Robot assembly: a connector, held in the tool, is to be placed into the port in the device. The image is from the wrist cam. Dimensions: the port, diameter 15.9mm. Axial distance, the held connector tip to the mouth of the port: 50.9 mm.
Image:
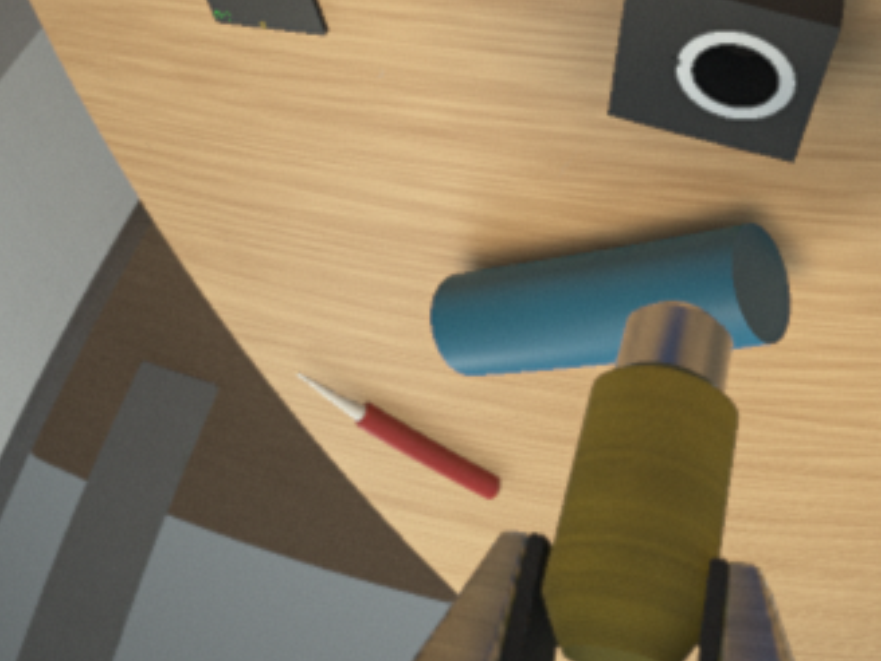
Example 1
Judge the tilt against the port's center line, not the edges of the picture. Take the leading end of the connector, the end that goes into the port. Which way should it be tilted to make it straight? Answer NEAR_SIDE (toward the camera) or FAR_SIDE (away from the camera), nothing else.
NEAR_SIDE
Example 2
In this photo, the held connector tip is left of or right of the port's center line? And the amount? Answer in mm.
0.1 mm left
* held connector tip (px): (681, 324)
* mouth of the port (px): (735, 76)
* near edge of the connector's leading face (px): (685, 303)
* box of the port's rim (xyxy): [690, 42, 780, 108]
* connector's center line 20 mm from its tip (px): (657, 445)
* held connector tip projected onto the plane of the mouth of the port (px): (735, 76)
